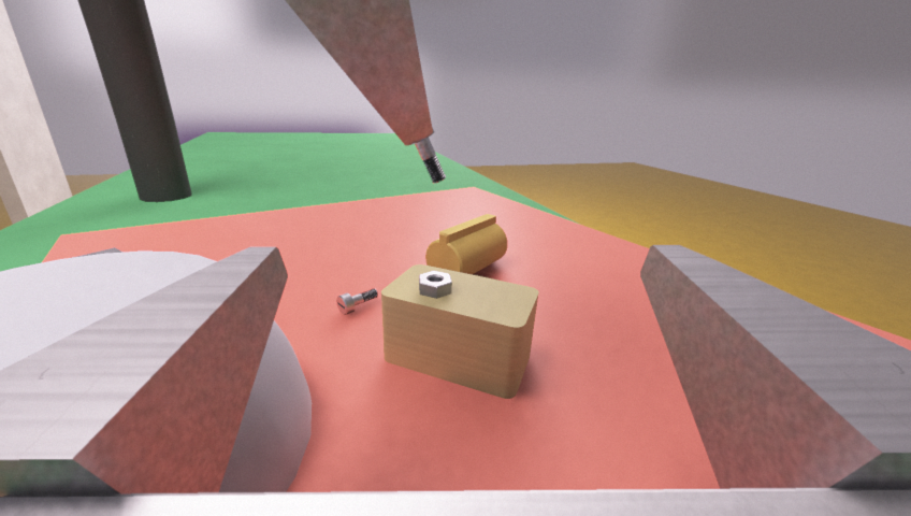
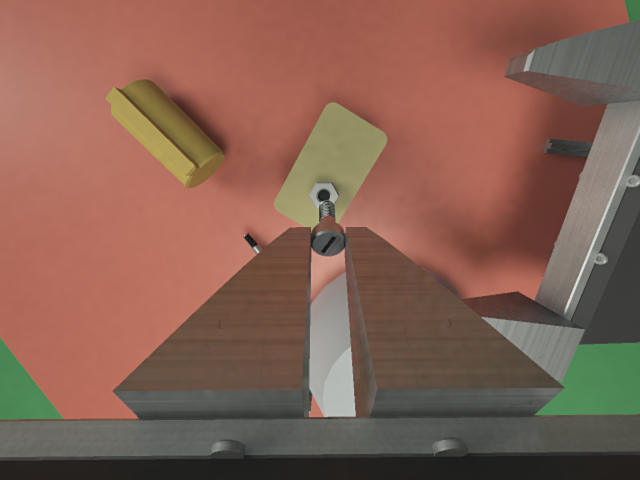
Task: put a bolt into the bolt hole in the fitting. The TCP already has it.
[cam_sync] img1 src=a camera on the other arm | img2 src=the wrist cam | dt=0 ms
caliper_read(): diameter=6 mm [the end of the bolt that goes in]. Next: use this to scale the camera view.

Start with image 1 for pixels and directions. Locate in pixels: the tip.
[439, 180]
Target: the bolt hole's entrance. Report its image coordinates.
[435, 278]
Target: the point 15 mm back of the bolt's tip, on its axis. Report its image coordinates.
[423, 144]
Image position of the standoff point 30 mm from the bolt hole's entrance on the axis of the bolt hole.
[436, 212]
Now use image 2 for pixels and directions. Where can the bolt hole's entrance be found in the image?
[324, 196]
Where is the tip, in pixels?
[326, 206]
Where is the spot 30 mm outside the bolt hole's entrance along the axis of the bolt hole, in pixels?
[321, 203]
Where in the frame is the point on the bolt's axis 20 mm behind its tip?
[328, 239]
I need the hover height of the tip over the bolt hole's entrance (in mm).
44.2 mm
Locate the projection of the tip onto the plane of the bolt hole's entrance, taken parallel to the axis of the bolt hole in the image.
[329, 195]
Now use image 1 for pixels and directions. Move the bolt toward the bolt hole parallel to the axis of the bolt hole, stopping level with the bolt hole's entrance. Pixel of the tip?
[437, 281]
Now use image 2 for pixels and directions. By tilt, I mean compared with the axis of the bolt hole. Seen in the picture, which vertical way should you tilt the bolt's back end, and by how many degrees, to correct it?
Up, 26°
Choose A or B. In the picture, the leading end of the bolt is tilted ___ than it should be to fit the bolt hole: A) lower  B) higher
B
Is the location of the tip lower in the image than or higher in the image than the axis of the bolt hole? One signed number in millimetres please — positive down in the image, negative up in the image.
-0.5
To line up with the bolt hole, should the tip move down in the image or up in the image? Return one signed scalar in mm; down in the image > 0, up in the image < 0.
0.5
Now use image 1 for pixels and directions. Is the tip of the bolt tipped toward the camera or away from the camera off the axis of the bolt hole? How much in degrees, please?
away, 6 degrees
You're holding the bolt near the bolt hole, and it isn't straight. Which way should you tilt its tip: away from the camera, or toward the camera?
toward
